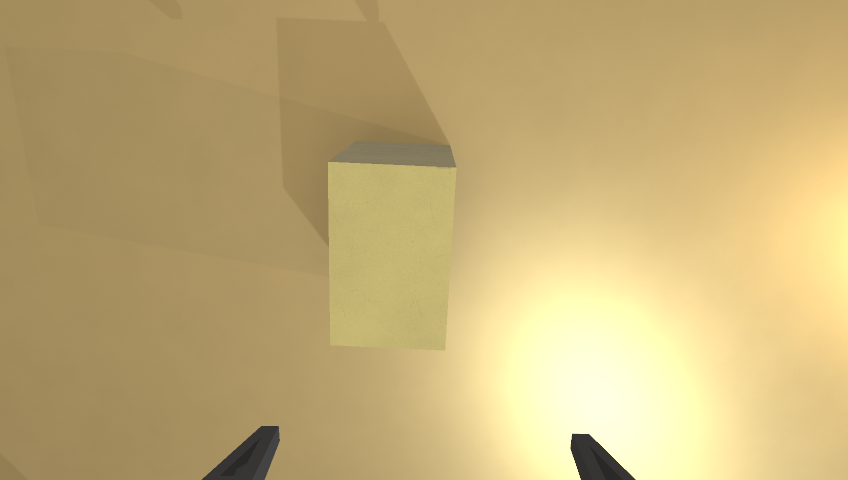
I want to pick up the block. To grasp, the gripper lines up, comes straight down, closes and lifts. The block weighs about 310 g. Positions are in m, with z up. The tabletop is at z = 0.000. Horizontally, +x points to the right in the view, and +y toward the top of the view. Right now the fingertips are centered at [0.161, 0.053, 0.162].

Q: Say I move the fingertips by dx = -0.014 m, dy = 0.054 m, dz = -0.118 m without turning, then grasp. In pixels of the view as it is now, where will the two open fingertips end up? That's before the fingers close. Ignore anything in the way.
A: [311, 178] and [487, 181]

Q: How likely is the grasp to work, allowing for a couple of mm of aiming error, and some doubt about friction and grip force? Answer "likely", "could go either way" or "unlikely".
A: likely
